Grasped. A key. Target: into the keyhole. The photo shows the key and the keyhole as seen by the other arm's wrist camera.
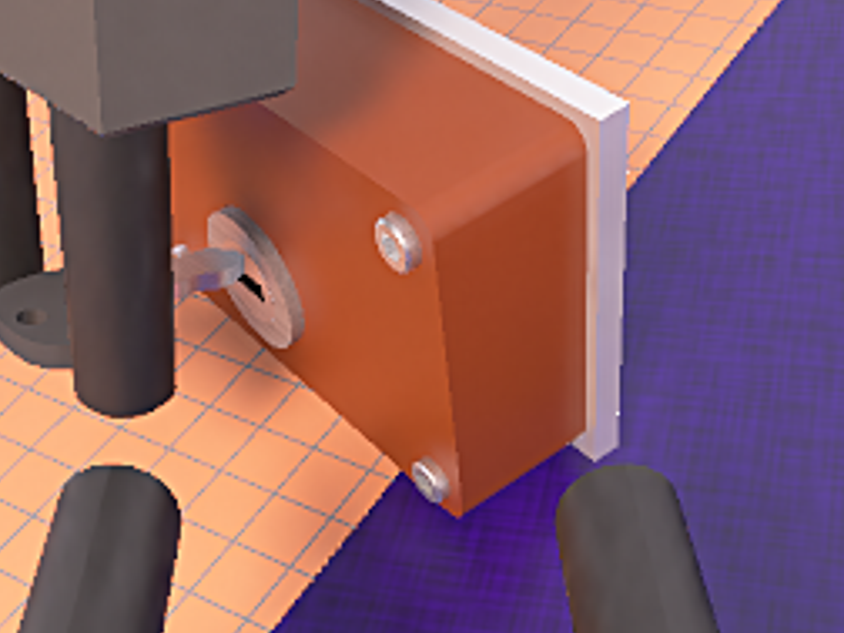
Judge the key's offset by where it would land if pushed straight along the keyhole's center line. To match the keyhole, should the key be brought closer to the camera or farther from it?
Farther

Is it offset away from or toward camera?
Toward

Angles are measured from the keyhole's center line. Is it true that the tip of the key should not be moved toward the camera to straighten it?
No

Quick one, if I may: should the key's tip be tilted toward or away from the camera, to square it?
Toward

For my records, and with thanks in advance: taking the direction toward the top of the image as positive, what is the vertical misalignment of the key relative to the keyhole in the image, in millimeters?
+3 mm

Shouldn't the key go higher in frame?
No

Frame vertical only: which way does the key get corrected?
Toward the bottom

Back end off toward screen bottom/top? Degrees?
Toward screen top, 9°

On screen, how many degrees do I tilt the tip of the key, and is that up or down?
9°, up

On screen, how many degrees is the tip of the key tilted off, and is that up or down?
9°, down
